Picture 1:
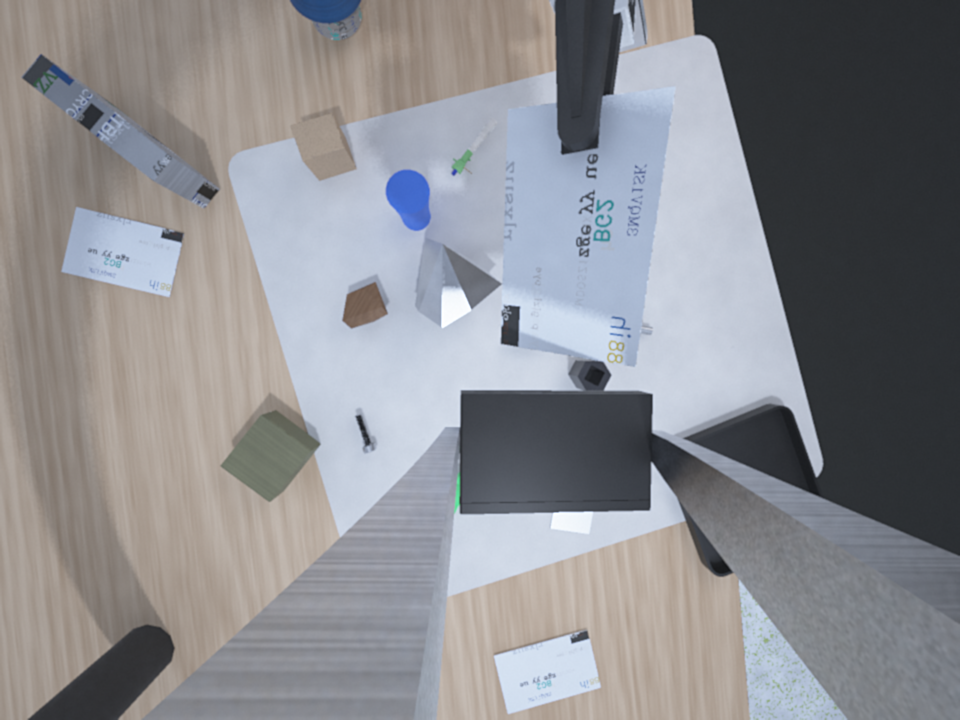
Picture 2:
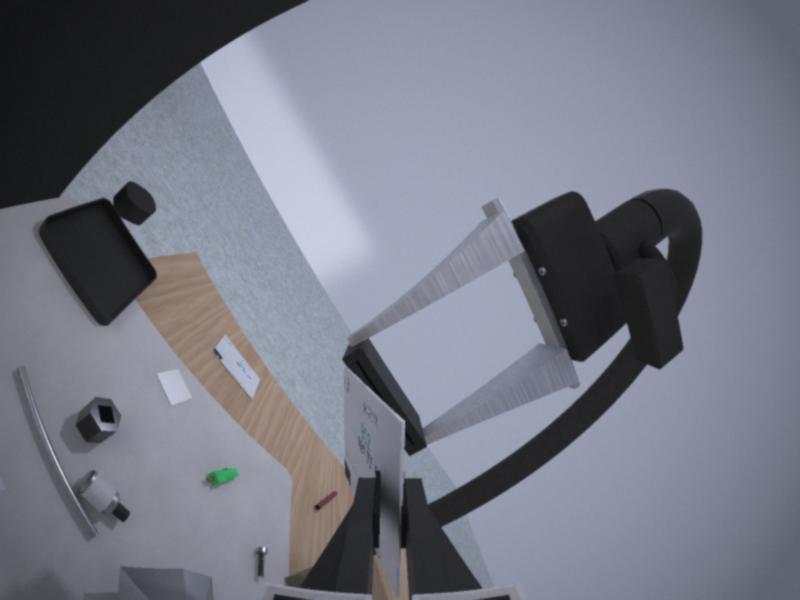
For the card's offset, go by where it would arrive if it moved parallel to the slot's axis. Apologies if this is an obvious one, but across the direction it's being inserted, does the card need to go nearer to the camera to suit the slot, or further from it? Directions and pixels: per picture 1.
nearer
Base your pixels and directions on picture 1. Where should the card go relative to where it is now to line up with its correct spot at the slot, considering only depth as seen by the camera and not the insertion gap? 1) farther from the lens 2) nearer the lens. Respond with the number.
2
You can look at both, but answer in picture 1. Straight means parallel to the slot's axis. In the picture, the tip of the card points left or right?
left
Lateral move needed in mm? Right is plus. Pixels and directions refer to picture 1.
-2.6 mm
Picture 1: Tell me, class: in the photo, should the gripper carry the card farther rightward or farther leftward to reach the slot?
It should carry it farther leftward.
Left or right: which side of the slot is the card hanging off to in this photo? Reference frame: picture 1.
right
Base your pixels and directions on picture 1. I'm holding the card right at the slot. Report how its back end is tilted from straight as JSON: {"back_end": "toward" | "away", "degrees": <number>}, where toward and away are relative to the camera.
{"back_end": "toward", "degrees": 16}
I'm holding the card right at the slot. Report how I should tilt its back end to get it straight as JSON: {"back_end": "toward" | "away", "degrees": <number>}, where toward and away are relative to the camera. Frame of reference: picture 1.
{"back_end": "away", "degrees": 16}
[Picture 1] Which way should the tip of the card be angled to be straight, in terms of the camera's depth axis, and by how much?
Toward the camera, 16°
